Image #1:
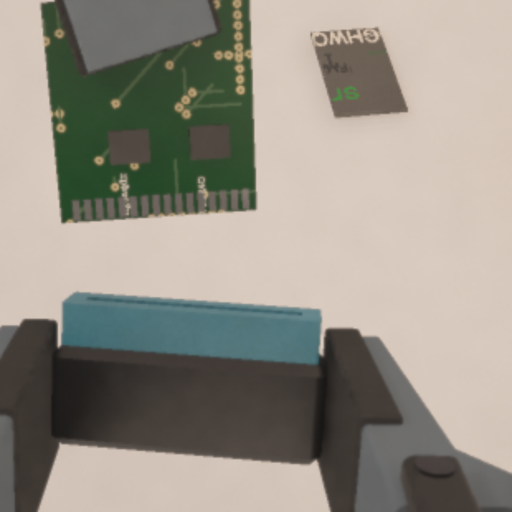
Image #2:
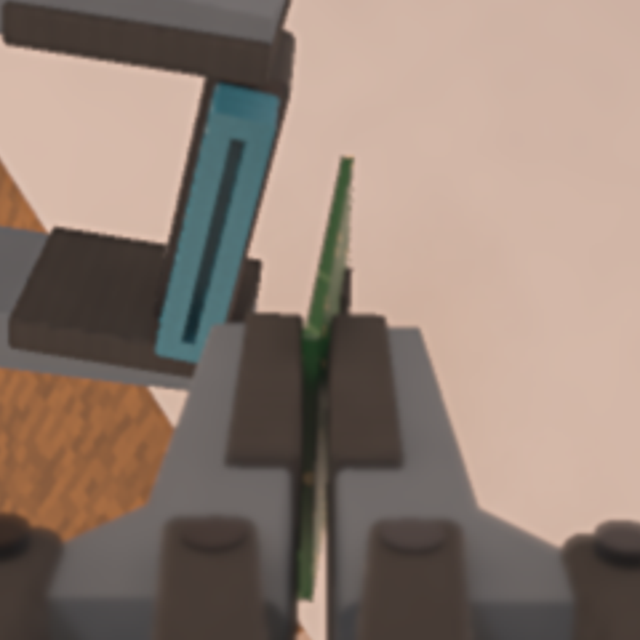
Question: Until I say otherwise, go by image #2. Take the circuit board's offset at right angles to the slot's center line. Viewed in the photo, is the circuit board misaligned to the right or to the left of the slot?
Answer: Right

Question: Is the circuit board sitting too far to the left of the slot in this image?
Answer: No

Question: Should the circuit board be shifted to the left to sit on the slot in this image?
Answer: Yes

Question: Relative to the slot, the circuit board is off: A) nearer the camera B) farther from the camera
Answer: A

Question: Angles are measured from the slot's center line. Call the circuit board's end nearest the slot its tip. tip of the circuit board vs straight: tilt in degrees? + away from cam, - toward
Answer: +6°

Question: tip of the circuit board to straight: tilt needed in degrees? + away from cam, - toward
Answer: -6°

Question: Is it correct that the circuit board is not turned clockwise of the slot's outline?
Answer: Yes

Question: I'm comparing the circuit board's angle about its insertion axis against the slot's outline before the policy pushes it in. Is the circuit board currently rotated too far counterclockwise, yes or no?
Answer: Yes.

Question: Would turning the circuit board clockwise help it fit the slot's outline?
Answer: Yes.

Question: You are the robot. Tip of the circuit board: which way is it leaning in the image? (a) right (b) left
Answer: a

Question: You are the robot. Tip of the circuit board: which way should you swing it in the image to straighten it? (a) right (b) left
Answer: b

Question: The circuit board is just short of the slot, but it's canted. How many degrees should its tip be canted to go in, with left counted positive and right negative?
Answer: +5°
